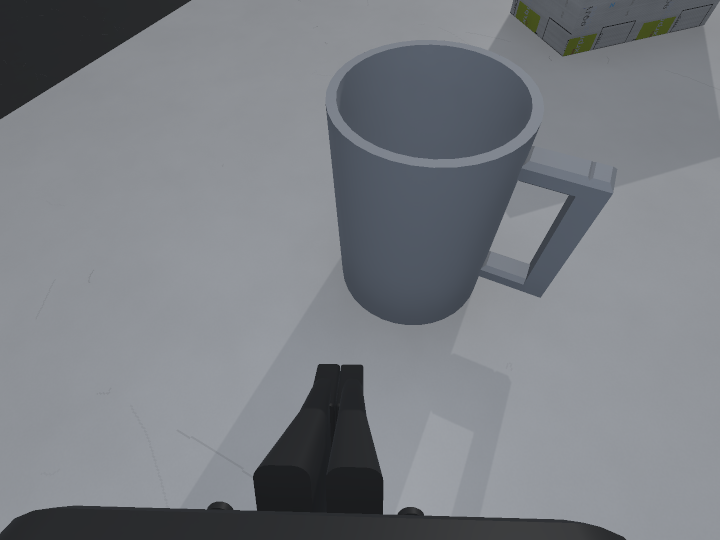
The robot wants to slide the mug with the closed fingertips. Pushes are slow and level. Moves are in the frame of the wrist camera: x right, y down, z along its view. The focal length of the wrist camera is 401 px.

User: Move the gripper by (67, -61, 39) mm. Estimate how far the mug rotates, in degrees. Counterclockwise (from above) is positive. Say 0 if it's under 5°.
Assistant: 36
